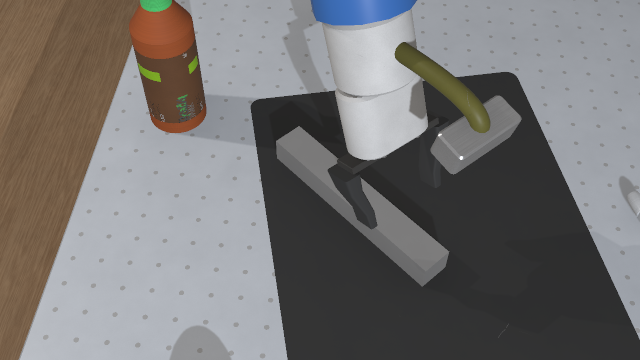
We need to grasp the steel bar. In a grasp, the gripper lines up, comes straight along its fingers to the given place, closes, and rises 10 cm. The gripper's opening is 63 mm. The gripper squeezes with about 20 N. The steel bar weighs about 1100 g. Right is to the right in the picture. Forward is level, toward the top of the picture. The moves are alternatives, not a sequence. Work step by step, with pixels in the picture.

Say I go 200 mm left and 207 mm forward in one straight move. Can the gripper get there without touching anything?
Path of the gripper's tip: (399, 201) to (186, 34)
Height above the table: 69 mm to 69 mm
After 202 mm, a finger hits the bottle at (178, 39).
Answer: No.

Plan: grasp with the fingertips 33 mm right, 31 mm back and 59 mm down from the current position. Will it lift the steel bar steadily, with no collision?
Open fingertips: (406, 289) and (459, 252)
Their height above the table: 10 mm
Way in: clear.
The fingers overlap it by 20 mm from their tips.
Width at the pads: 30 mm
Once gripped, the pads press on it head-on.
Weight: about 1100 g
Center of mass: (357, 201)
That's more twist than the pads can resist.
Answer: No.

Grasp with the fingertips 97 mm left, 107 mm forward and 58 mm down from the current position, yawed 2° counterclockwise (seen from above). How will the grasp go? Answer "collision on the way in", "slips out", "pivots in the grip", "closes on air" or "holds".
Open fingertips: (262, 164) and (313, 133)
Their height above the table: 11 mm
Way in: clear.
The fingers overlap it by 16 mm from their tips.
Width at the pads: 30 mm
Once gripped, the pads press on it head-on.
Weight: about 1100 g
Center of mass: (357, 201)
That's more twist than the pads can resist.
Answer: pivots in the grip
